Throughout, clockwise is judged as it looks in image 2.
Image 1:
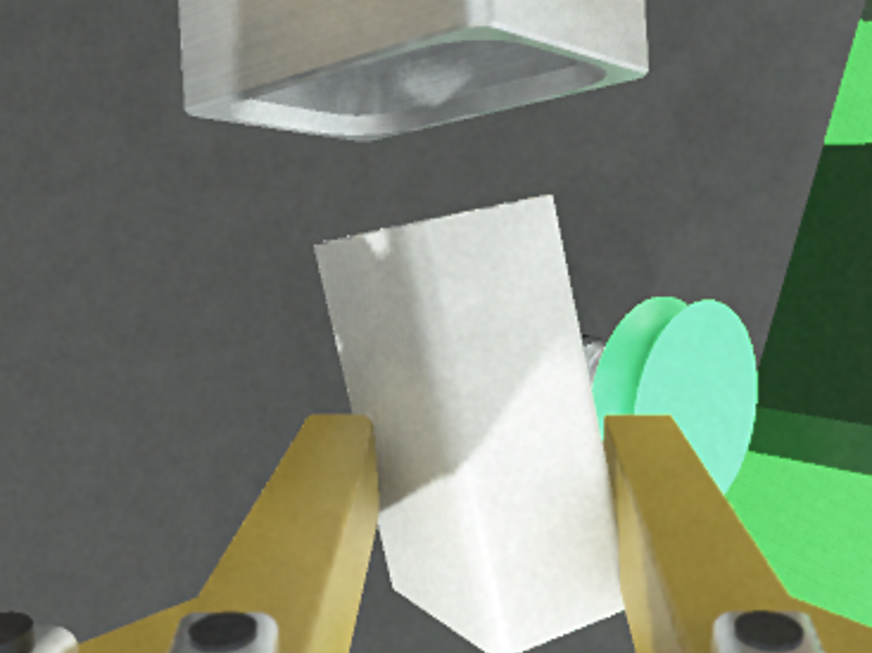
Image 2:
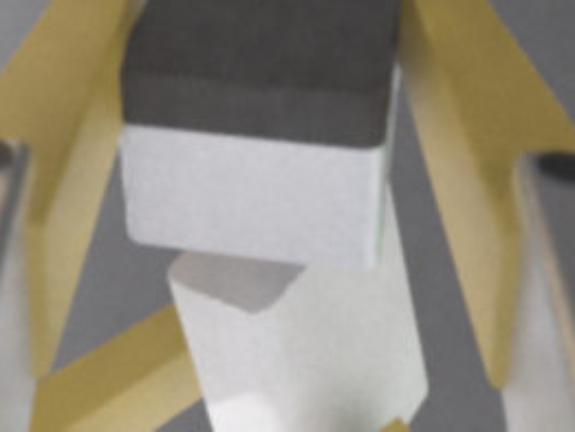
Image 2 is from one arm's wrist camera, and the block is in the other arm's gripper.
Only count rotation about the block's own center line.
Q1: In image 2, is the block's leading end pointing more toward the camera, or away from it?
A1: Toward
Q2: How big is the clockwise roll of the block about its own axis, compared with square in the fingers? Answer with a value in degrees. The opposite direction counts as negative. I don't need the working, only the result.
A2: -25.2
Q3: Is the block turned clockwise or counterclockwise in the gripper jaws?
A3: Counterclockwise
